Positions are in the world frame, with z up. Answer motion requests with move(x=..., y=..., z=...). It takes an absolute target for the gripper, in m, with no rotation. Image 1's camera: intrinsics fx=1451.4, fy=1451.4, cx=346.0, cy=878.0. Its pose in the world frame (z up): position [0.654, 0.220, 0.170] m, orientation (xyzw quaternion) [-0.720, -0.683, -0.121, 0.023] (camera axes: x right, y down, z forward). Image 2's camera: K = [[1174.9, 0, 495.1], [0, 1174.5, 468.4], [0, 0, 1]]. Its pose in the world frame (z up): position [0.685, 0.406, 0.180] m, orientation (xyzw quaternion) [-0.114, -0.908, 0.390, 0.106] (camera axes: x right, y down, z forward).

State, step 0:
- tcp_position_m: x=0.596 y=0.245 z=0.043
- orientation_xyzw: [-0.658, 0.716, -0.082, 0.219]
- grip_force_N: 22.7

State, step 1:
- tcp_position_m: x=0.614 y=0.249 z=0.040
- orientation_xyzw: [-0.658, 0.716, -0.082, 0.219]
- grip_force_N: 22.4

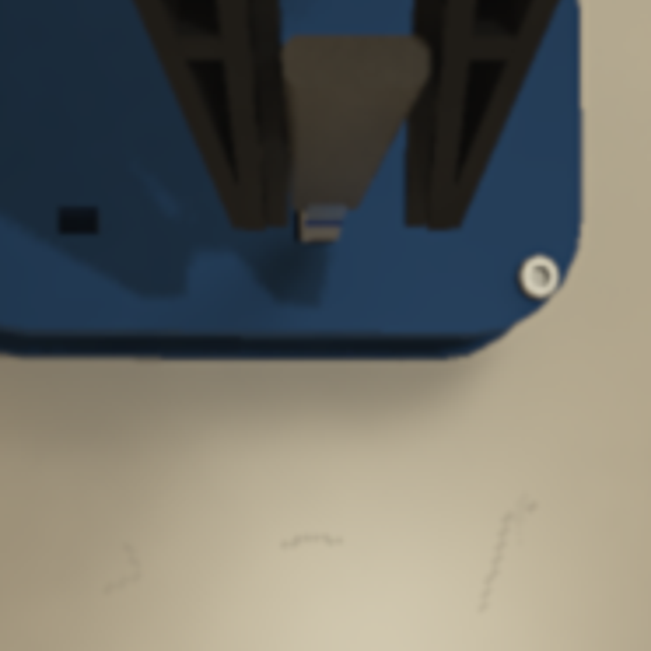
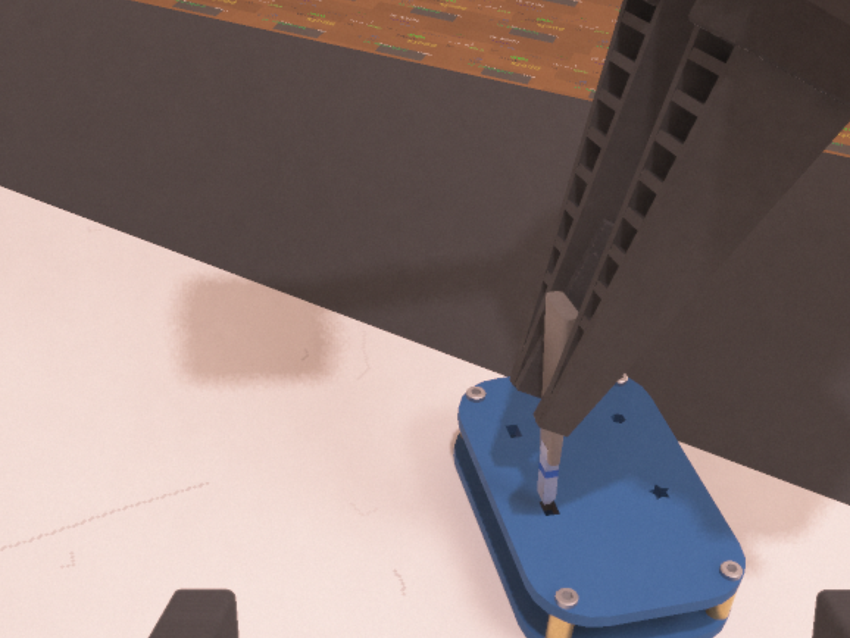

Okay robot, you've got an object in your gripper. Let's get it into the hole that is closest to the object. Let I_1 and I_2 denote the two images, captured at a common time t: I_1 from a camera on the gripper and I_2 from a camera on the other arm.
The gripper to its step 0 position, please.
move(x=0.596, y=0.245, z=0.043)
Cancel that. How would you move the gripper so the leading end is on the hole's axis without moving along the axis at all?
move(x=0.613, y=0.249, z=0.040)
